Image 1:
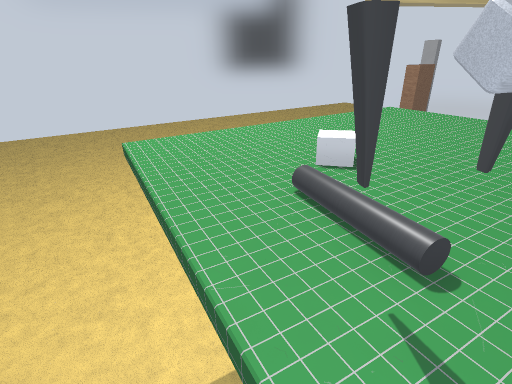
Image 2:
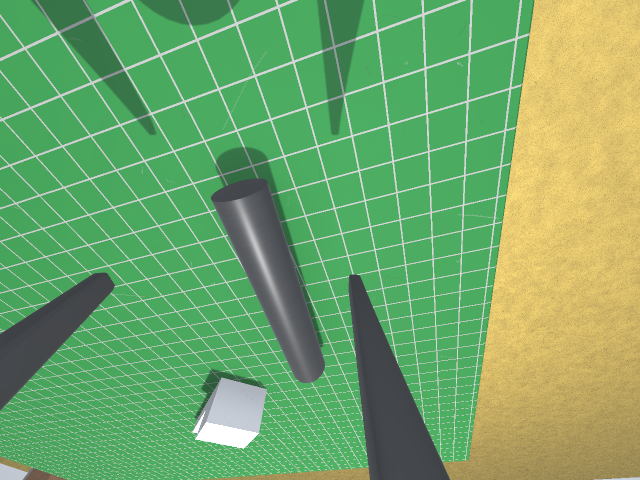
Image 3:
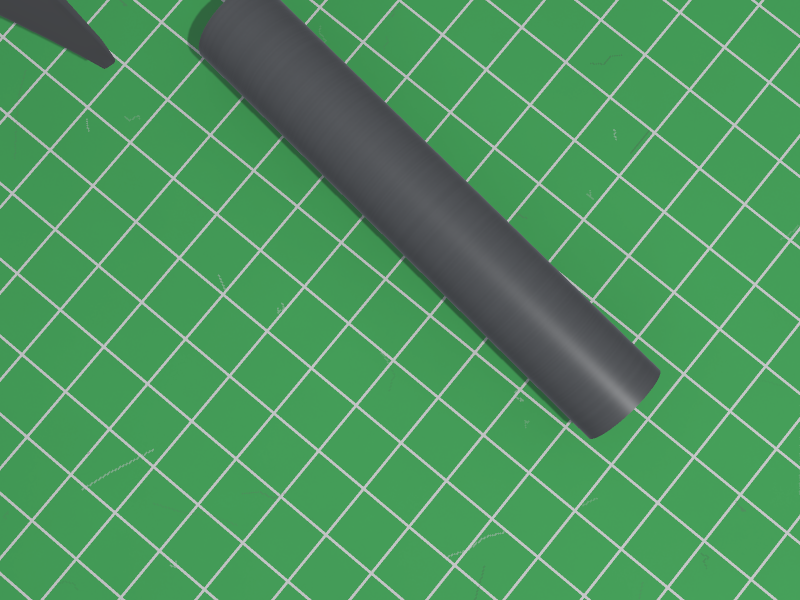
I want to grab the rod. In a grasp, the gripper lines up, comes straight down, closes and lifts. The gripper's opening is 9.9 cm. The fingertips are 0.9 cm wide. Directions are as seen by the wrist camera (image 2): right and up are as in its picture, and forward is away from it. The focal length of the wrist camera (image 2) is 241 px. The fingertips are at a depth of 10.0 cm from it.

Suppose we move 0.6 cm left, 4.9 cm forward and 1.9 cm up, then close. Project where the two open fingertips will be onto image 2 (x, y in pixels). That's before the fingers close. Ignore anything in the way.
(170, 235) and (329, 236)

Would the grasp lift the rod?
No
